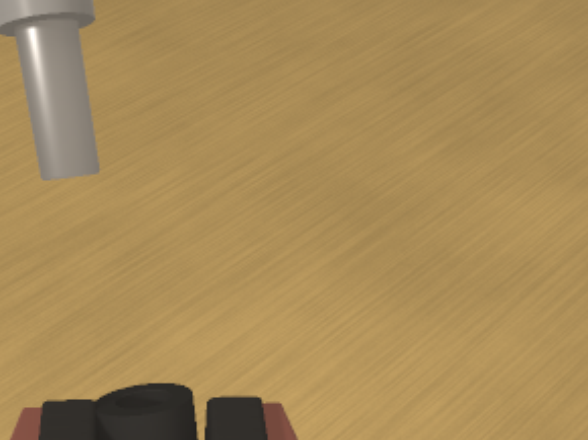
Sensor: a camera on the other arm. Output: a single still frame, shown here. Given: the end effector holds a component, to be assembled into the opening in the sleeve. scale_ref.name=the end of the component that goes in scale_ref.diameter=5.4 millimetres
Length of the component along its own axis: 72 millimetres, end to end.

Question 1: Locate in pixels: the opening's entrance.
[142, 398]
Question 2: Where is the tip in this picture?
[71, 176]
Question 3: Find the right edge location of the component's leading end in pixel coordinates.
[100, 173]
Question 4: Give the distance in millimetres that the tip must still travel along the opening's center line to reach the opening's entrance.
21.6 mm
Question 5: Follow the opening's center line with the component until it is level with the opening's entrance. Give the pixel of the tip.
[108, 401]
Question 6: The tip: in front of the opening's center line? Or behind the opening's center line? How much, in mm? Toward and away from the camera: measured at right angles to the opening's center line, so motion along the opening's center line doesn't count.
Behind, 0.9 mm
